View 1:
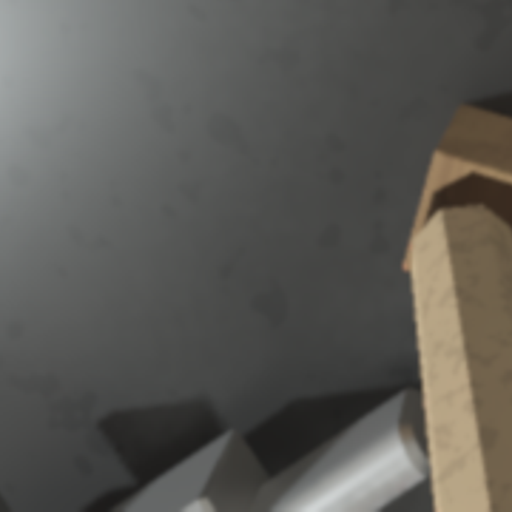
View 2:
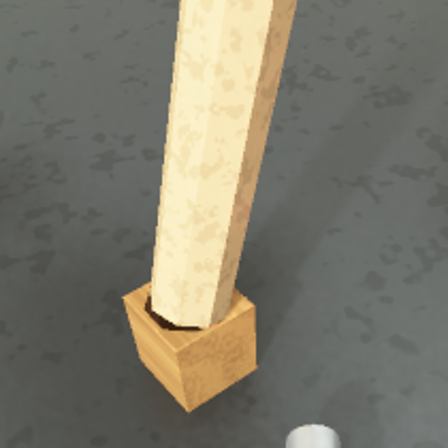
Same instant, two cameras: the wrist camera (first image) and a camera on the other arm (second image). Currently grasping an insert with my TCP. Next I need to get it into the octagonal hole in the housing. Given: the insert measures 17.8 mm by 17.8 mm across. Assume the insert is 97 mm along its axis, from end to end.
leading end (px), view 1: (462, 253)
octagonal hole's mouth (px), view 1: (480, 229)
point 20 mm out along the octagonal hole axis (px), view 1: (460, 287)
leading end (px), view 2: (188, 303)
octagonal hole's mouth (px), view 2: (187, 300)
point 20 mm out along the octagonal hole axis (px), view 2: (176, 233)
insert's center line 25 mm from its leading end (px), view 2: (204, 205)
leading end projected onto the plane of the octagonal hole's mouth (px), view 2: (190, 311)
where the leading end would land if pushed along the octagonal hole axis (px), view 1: (465, 245)
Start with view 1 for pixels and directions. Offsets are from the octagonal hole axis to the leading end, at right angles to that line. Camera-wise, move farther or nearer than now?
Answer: Nearer
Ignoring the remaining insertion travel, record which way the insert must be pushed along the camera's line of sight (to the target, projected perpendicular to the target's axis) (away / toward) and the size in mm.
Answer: Toward, 3.8 mm
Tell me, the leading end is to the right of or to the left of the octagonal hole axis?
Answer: left
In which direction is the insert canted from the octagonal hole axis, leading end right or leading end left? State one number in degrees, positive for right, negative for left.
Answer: -17
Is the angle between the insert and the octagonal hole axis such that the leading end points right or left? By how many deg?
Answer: left, 17°
